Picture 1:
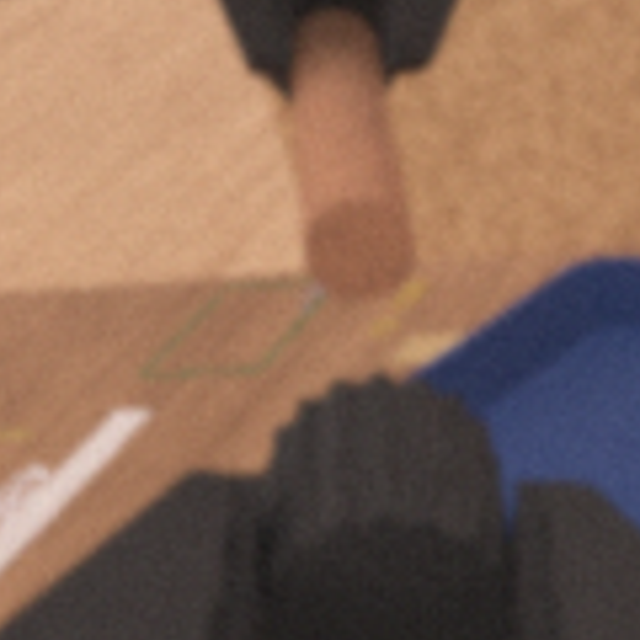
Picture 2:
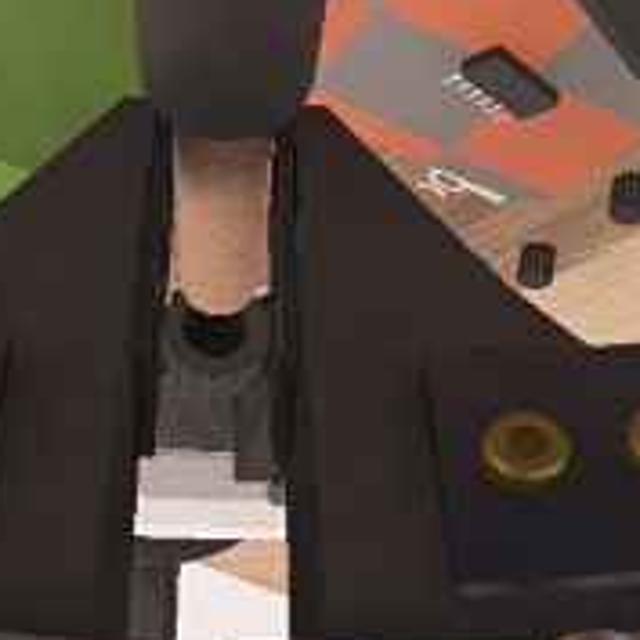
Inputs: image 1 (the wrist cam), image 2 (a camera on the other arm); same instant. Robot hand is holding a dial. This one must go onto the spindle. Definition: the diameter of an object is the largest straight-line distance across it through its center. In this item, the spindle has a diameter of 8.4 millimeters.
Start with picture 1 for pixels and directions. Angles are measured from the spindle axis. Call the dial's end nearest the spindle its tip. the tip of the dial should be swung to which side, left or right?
left
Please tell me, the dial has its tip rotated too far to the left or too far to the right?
Too far to the right.
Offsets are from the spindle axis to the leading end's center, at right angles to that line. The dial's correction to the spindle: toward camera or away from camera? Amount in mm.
Toward camera, 3 mm.
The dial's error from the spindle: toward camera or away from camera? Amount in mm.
Away from camera, 3 mm.
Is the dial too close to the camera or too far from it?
Too far
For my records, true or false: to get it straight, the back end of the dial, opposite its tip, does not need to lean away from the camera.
True
